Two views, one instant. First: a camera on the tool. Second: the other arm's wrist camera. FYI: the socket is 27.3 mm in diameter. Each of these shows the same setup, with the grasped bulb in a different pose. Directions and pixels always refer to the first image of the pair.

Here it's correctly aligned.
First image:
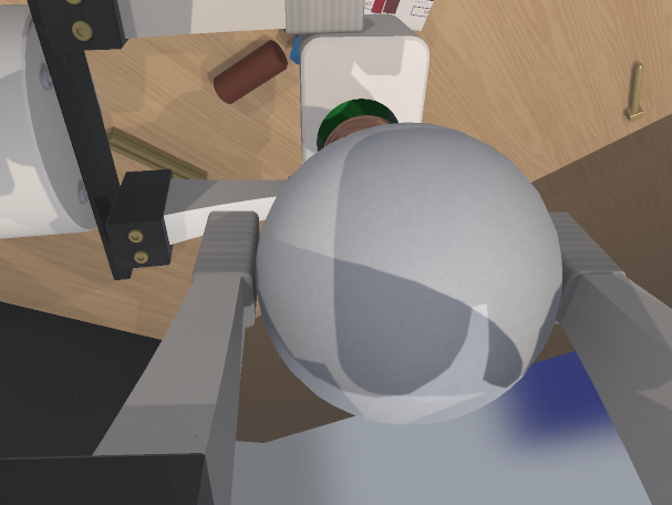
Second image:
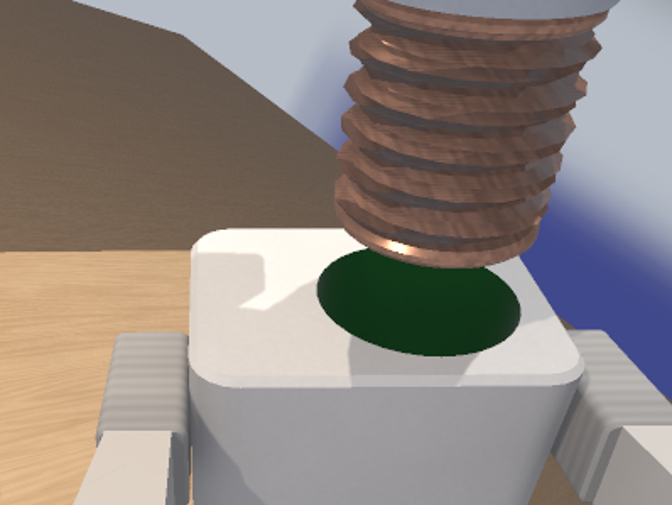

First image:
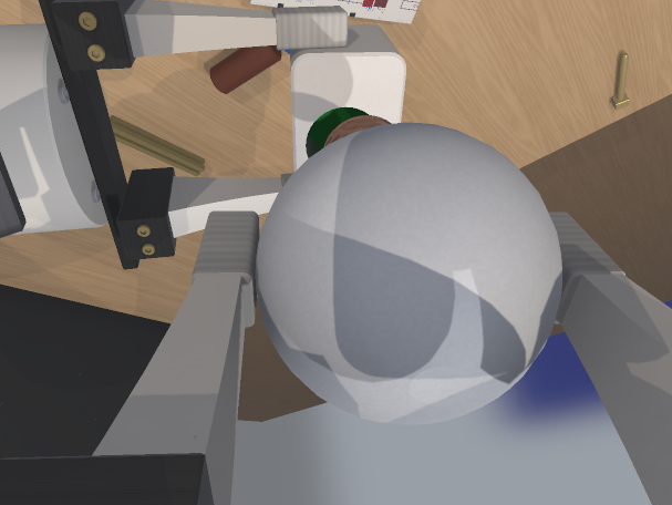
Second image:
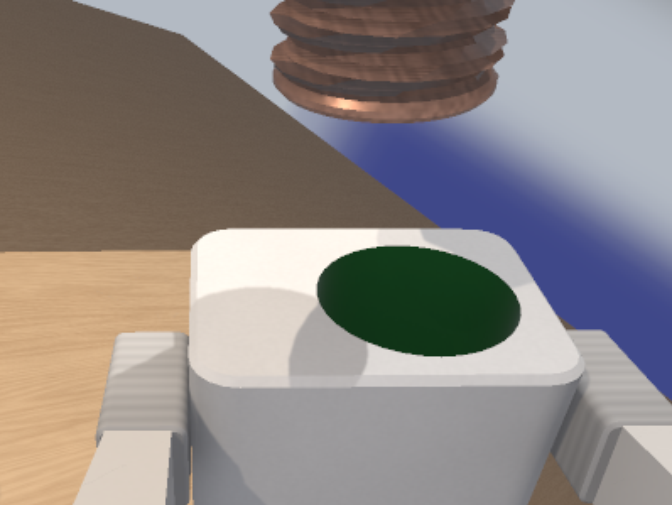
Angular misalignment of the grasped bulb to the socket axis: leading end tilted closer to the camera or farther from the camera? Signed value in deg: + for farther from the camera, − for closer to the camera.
2
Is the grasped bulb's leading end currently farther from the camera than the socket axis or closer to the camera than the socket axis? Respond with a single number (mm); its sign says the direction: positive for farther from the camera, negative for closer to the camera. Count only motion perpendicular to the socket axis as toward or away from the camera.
-7
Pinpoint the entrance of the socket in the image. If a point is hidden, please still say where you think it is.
(344, 145)

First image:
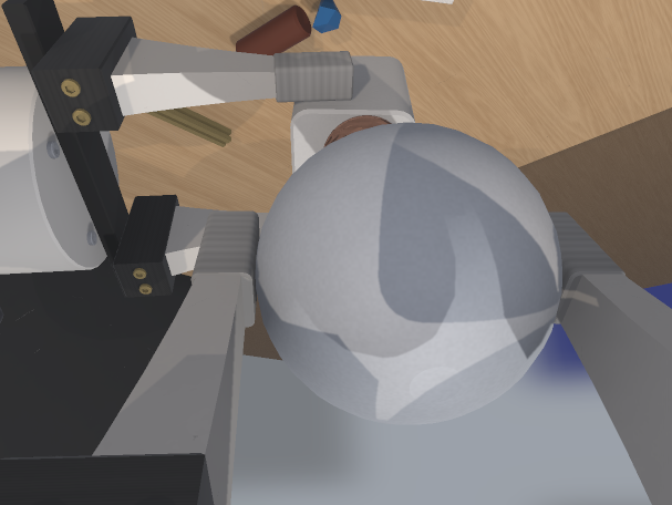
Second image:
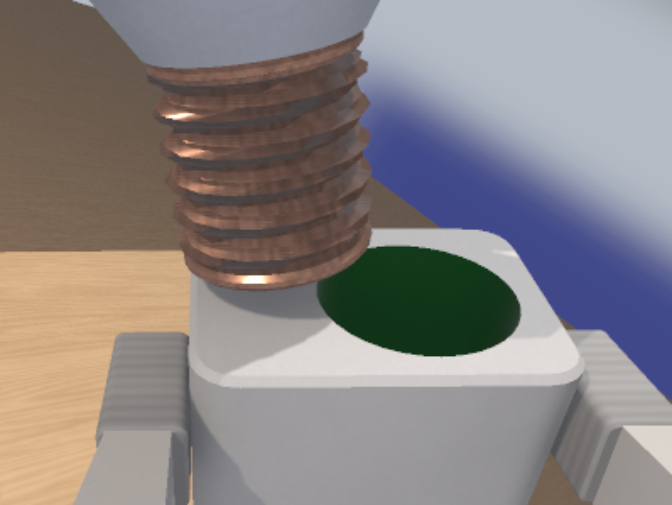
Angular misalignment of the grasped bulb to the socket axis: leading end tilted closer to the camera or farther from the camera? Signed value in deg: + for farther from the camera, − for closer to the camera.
9
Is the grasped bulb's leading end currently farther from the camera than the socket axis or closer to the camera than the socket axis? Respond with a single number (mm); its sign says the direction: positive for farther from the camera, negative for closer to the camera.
-19
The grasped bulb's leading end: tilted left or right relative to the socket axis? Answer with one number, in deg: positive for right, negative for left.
-6
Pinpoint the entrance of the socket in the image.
(346, 196)

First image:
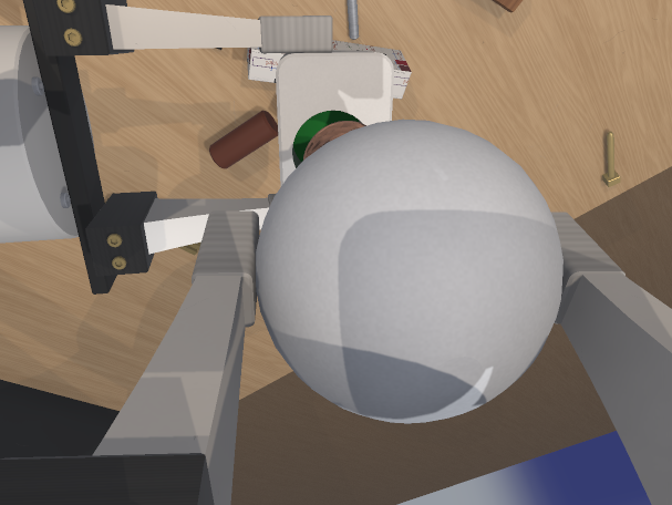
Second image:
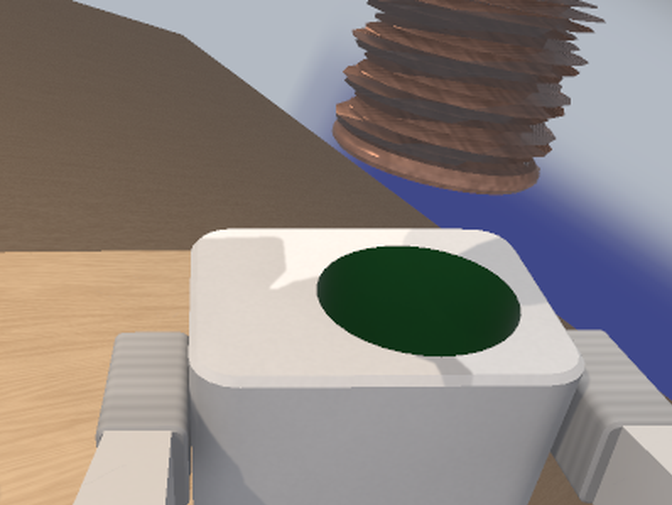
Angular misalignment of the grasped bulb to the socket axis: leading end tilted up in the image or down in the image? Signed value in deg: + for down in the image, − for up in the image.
-8
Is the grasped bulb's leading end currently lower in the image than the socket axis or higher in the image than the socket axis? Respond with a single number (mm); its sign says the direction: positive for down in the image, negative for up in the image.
-1
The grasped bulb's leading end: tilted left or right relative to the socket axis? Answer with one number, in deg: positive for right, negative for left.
-5
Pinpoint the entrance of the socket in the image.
(332, 152)
